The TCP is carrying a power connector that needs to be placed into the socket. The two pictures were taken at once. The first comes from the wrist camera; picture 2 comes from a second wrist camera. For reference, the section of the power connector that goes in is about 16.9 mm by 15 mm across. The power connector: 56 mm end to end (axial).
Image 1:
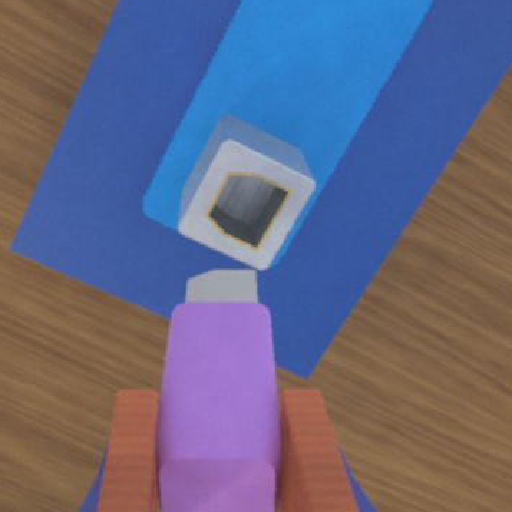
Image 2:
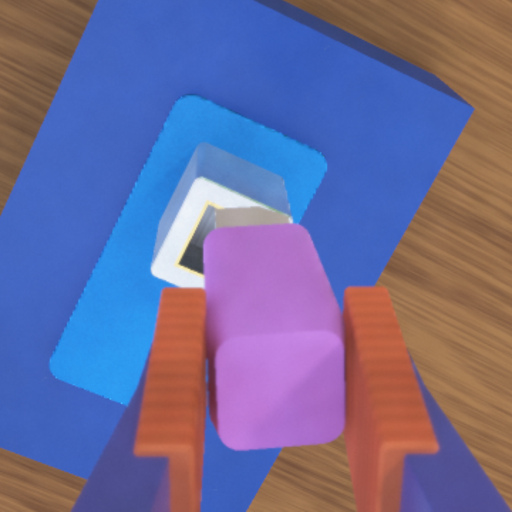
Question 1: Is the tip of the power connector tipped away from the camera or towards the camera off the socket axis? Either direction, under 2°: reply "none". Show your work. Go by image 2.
If it were straight, the power connector would be seen about 25° from end-on
It's seen about 21° from end-on
Its tail end leans 25 - 21 = 4° towards the camera, so its tip points away from the camera
Answer: Away
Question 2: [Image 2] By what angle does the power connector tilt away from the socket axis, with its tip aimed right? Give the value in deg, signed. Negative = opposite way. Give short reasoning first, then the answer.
Tip at (252, 245)
50 mm back along its center line: (277, 369)
If it were straight, that would be at (266, 394)
The difference has a component of 11.5 px right
At about 6.9 px/mm, that's 11.5 / 6.9 = 1.7 mm
Its tail end leans asin(1.7 / 50) = 2° that way, so its tip points left
Answer: -2
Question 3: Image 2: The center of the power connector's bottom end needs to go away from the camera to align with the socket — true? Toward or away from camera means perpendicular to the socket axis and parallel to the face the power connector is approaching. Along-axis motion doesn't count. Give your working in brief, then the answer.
Image 2: tip at (252, 245), socket at (221, 246)
Image 1: tip at (222, 301), socket at (246, 207)
Let g be the gap along the axis, d the offset away from image 2's camera, and s the offset to the right in image 2
s ≈ 6.9 mm
In image 2 it looks -0.1 mm out along the axis: 0.42 g + 0.9 d - 0.04 s = -0.1
In image 1 it looks 20.1 mm out along the axis: 0.36 g - 0.93 d - 0.11 s = 20.1
Solving: g = 26.5 mm, d = -12.2 mm
Answer: Yes
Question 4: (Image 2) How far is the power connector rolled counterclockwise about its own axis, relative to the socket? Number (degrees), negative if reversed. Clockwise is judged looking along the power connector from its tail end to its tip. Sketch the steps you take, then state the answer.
Across its tip, its midline runs from (216, 247) to (288, 243)
Matched to the socket, that would run from (219, 231) to (284, 259)
So it's rolled about 28° counterclockwise
Answer: 28
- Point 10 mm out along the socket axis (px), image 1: (248, 222)
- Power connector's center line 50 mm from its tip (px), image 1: (218, 470)
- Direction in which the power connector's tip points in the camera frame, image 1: [0.02, -0.43, 0.90]
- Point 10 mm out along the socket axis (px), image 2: (221, 265)
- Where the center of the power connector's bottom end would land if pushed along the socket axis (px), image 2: (248, 197)
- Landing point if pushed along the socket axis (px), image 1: (220, 252)
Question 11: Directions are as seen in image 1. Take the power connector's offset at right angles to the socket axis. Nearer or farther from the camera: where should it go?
nearer
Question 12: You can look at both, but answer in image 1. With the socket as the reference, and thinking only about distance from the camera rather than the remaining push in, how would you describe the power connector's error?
Further from the camera than the target
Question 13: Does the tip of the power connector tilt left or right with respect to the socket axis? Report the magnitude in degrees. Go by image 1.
Right, 2°
